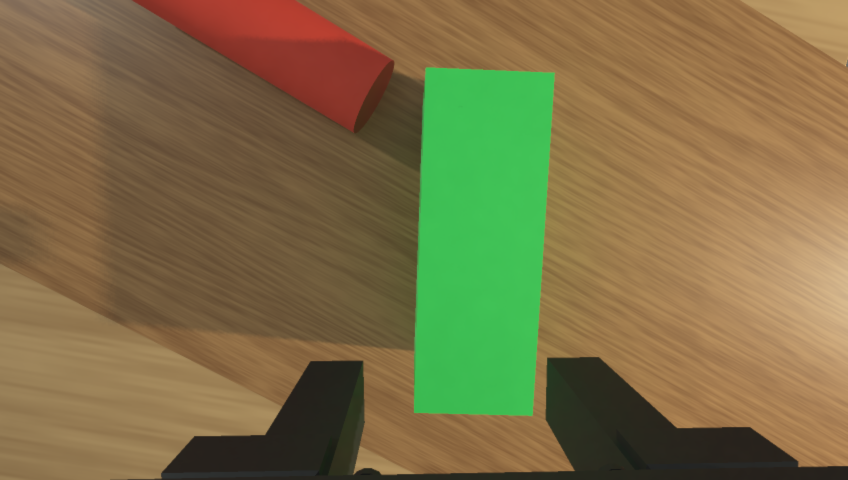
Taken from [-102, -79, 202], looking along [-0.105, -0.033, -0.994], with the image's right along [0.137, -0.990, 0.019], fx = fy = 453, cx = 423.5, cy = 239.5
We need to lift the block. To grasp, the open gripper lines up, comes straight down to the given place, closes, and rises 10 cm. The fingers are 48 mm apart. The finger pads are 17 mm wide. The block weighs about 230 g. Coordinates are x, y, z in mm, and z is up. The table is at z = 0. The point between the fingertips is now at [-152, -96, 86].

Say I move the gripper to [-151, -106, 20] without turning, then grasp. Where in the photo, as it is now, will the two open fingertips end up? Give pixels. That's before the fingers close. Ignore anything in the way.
[407, 318] and [523, 316]

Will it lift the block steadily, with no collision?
Yes.

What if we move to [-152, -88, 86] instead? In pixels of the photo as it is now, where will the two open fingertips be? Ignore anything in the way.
[333, 384] and [513, 381]

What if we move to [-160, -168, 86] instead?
[622, 448] and [796, 445]
